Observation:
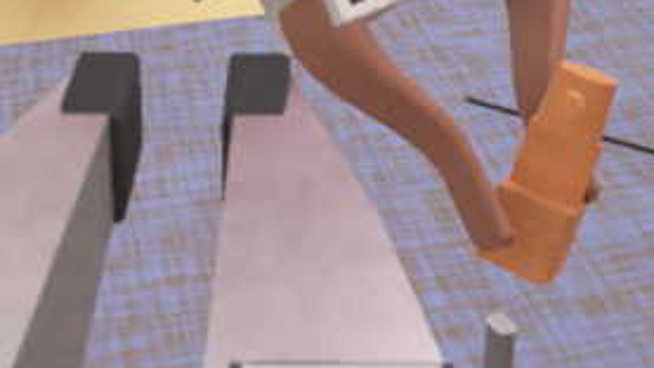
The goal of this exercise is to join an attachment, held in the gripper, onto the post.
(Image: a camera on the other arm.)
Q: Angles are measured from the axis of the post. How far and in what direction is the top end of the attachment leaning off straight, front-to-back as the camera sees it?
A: 17° away from the camera

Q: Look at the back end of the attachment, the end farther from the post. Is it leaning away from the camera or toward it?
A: Away

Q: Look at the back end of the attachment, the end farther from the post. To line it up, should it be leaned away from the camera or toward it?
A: Toward it

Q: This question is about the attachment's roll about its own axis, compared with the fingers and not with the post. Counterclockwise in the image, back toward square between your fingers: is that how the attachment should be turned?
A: No

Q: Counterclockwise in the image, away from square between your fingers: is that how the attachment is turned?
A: Yes

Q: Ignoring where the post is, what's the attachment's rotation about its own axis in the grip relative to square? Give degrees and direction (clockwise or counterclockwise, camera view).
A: 27° counterclockwise

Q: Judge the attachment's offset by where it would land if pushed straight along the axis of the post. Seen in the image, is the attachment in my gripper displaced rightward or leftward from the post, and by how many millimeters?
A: Rightward, 2.3 mm

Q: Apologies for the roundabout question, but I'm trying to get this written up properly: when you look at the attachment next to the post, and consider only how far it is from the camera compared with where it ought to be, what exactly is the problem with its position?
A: It's too far from the camera

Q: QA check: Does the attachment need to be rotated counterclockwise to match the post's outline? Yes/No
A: No

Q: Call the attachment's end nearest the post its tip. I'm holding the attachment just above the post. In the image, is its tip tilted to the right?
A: No

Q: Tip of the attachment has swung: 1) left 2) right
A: 1
